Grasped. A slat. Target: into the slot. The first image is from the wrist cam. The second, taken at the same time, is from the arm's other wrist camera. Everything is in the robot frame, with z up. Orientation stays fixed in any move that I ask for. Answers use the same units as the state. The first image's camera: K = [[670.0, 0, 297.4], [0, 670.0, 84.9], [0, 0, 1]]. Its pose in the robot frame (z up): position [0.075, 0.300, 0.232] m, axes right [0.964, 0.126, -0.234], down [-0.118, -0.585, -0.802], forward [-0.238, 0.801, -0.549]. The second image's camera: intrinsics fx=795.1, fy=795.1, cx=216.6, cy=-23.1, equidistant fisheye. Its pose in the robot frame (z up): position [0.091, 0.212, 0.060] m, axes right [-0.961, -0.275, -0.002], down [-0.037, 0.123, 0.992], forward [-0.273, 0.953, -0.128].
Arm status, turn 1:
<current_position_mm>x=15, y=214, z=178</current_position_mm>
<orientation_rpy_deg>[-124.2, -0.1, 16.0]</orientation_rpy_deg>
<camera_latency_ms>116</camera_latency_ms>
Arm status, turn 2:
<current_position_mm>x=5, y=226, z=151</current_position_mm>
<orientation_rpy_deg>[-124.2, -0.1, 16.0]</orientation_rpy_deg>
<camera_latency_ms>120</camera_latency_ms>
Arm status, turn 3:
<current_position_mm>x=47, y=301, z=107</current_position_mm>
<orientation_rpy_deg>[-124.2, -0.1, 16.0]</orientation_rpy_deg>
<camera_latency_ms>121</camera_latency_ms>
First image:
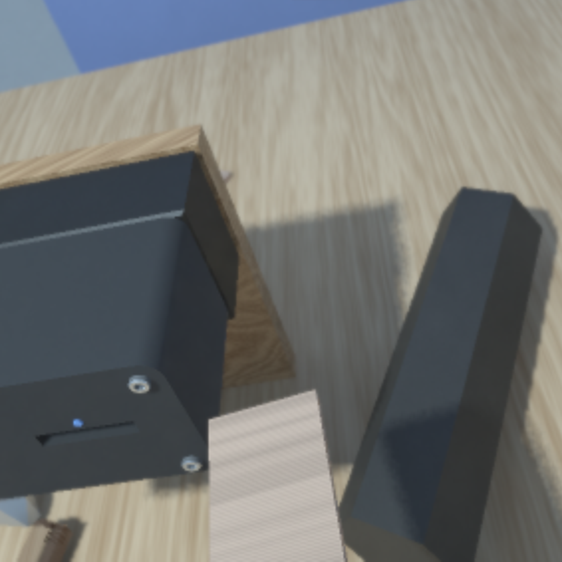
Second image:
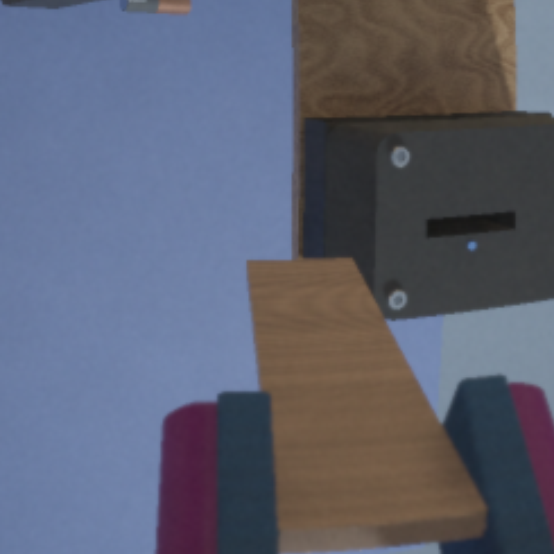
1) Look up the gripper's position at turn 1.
x=15, y=214, z=178
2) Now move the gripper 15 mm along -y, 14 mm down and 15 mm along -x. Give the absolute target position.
x=32, y=286, z=93
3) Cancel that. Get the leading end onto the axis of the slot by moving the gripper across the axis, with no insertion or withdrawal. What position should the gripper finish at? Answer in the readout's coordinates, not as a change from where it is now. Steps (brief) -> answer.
Now at x=47, y=301, z=107
Move by x=-43, y=-6, z=-6
x: 47 - 43 = 4
y: 301 - 6 = 295
z: 107 - 6 = 101
Answer: x=4, y=295, z=101
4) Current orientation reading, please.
[-124.2, -0.1, 16.0]
